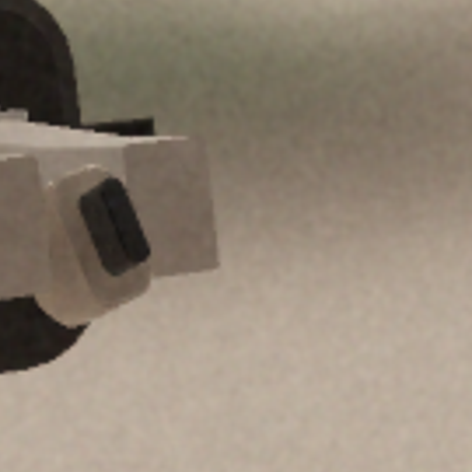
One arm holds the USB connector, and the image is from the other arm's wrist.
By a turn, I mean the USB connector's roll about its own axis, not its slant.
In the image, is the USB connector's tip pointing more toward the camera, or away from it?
toward
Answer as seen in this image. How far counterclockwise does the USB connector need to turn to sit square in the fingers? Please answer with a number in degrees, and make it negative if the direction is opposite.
-13
